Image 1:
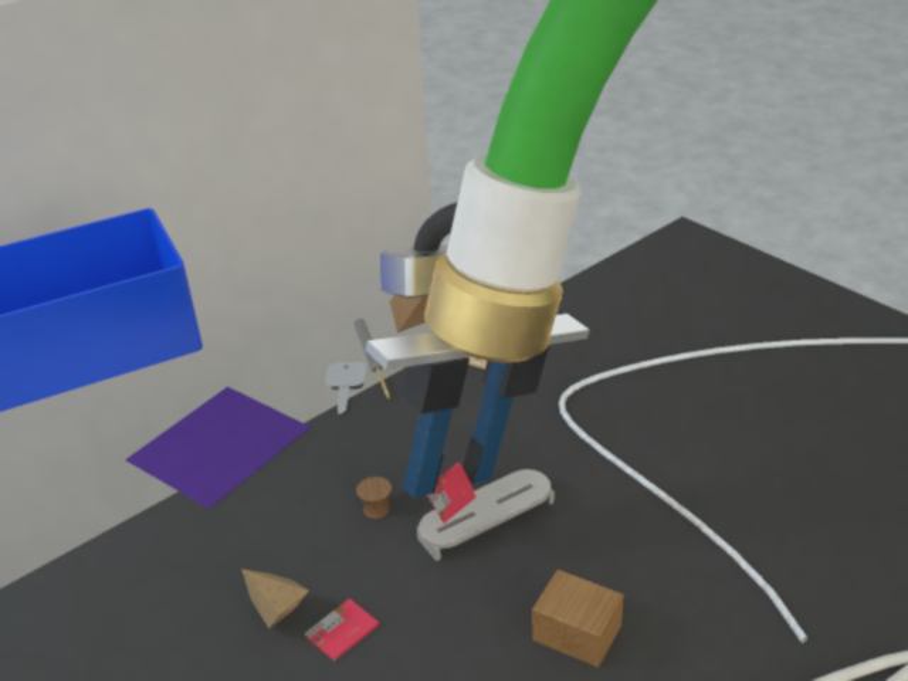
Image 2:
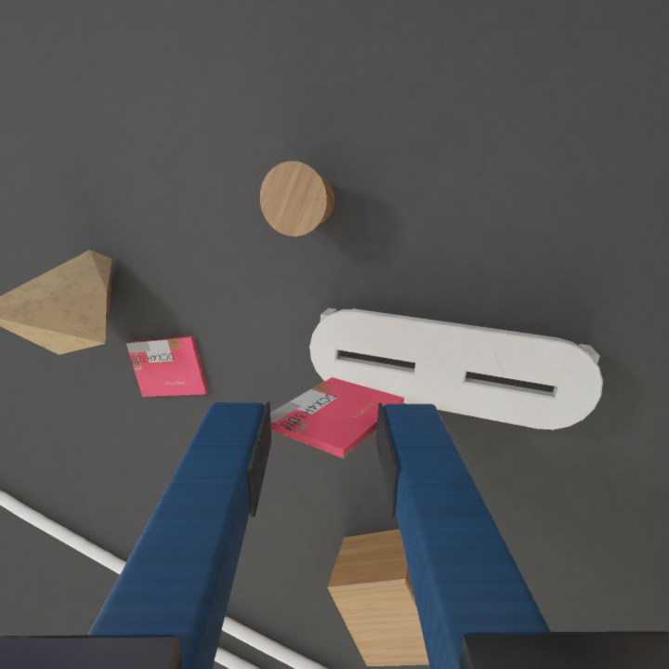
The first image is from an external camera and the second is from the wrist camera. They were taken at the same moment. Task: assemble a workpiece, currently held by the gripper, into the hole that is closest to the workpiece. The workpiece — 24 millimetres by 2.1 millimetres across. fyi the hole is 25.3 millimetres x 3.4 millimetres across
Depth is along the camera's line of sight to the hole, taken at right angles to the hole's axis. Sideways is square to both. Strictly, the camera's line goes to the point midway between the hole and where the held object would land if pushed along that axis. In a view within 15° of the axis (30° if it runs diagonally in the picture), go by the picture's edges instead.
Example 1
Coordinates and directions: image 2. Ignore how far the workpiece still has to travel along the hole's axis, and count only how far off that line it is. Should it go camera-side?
Yes.
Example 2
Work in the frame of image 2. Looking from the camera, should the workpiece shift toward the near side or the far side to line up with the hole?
Near side
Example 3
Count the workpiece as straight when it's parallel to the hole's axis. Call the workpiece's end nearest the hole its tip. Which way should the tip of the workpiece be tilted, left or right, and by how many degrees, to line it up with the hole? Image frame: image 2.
Left, 16 degrees
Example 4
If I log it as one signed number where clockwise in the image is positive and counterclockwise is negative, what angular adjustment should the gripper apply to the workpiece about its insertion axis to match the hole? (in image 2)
3°
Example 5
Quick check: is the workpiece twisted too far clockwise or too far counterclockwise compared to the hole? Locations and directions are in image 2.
counterclockwise
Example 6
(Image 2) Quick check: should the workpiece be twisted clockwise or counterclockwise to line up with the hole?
clockwise
